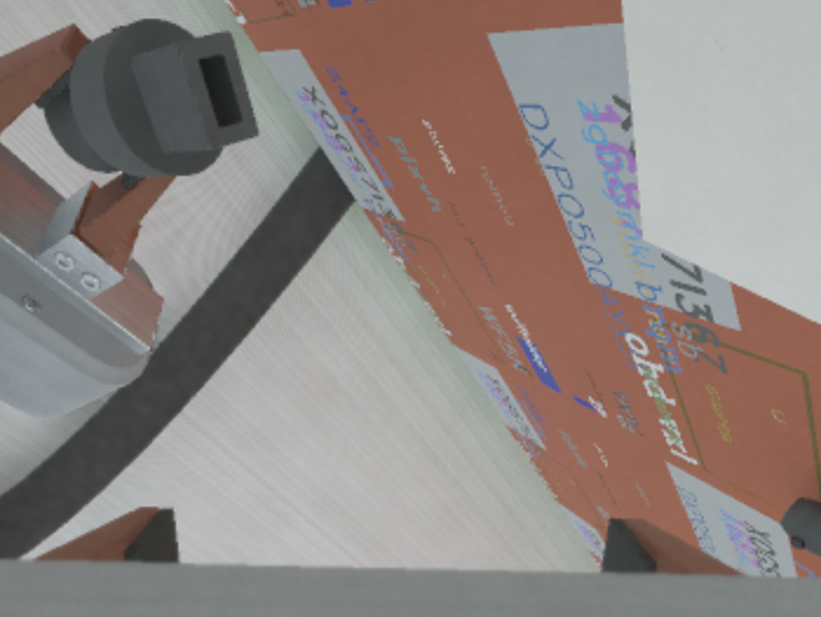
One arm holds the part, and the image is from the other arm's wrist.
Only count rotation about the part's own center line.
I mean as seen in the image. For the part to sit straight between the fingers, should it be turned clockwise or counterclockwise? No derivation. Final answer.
counterclockwise

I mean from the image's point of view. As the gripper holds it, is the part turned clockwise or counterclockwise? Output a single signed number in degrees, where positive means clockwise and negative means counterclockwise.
30

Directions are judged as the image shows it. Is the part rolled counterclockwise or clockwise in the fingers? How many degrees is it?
30° clockwise

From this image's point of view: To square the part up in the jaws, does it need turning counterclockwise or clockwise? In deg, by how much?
30° counterclockwise
